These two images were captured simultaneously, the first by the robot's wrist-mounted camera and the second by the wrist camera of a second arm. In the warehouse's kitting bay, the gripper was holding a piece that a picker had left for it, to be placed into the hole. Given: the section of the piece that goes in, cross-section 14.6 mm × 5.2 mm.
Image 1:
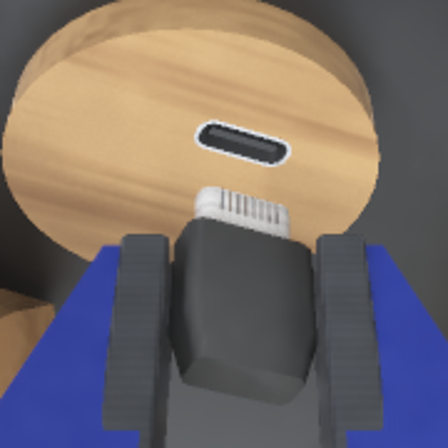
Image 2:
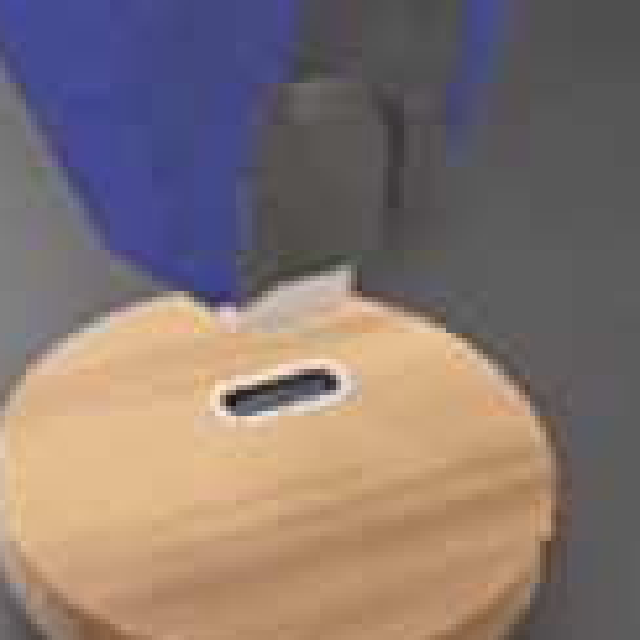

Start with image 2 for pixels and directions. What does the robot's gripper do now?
It's lined up and straight, so push it straight in.
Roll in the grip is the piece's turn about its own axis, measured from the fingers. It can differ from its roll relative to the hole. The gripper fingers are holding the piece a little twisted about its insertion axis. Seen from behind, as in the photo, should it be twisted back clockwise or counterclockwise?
Counterclockwise
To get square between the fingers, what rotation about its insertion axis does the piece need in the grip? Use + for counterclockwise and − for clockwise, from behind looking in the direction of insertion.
23°
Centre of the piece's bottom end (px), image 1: (242, 205)
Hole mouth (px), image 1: (243, 143)
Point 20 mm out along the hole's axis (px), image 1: (243, 251)
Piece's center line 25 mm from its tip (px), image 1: (243, 367)
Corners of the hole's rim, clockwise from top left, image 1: (206, 120), (292, 145), (277, 166), (194, 142)
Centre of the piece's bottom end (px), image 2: (284, 311)
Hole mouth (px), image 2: (280, 391)
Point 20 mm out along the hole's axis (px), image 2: (289, 252)
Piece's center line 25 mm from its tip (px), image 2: (296, 118)
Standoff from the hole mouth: 12.0 mm
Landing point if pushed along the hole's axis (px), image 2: (279, 392)
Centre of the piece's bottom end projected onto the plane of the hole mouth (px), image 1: (242, 143)
